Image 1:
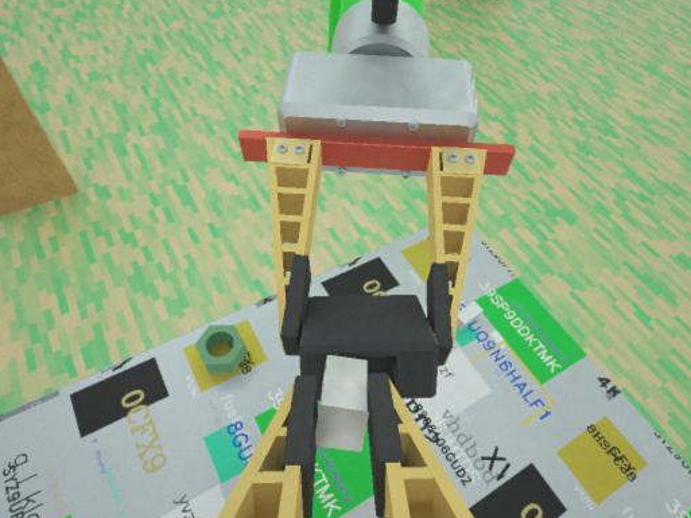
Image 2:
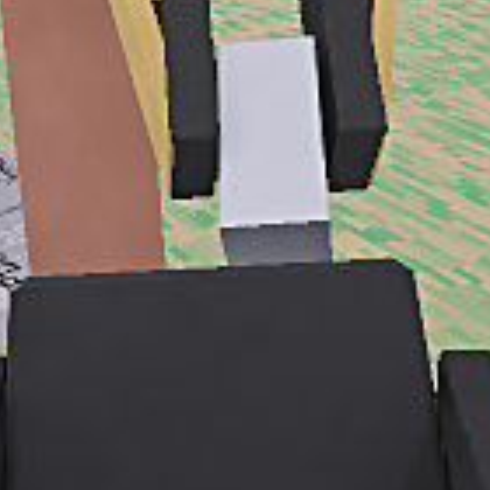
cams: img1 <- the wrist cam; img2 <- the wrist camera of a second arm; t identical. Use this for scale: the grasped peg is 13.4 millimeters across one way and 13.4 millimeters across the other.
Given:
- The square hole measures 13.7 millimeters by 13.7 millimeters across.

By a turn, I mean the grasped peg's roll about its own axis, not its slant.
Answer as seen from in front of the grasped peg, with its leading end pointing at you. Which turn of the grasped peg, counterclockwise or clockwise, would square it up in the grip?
Clockwise
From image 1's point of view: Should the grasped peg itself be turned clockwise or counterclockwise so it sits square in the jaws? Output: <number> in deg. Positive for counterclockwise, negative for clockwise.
+9
